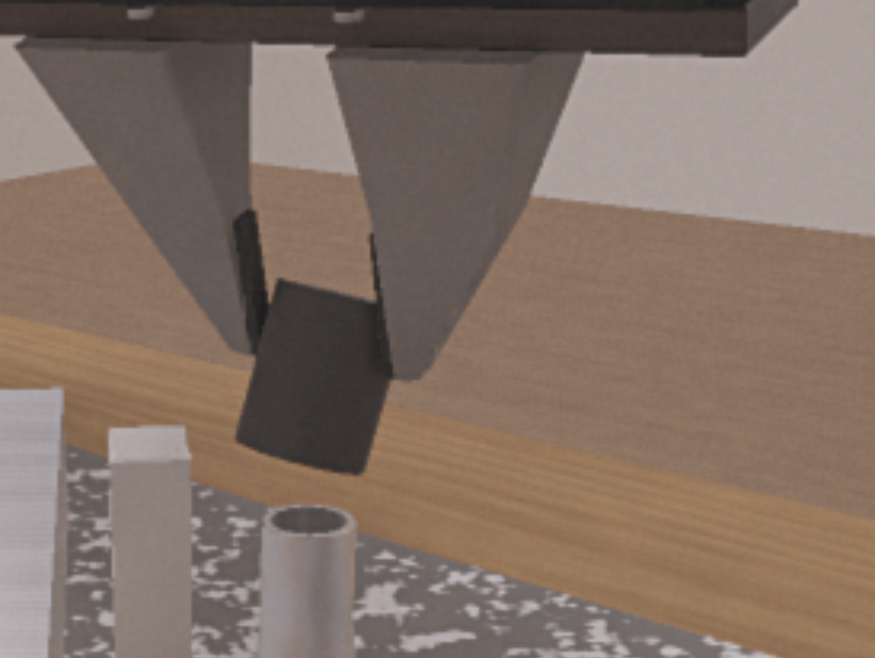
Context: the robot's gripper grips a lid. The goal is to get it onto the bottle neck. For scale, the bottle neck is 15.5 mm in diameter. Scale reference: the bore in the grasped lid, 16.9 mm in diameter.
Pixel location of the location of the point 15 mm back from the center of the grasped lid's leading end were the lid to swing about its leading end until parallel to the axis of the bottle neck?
[300, 367]

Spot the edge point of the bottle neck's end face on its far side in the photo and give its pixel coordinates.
[308, 504]

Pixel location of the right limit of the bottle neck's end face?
[356, 521]

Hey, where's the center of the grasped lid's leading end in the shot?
[298, 456]

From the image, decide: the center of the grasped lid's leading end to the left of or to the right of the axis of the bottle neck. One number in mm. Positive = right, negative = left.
-1.8

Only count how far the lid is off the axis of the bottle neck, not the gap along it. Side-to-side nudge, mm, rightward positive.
1.8 mm

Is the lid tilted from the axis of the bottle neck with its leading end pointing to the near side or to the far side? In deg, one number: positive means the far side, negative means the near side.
-12

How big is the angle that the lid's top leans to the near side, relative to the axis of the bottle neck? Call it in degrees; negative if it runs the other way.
-12

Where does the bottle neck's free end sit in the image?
[308, 520]

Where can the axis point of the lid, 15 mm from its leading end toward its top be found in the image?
[323, 366]

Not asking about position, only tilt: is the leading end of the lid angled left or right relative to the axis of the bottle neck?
Left

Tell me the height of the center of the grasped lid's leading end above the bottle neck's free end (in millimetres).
11.1 mm

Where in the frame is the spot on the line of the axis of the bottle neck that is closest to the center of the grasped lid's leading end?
[309, 456]

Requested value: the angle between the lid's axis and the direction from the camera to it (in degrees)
83°

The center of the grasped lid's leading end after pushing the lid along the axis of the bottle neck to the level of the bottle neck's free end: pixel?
[297, 520]
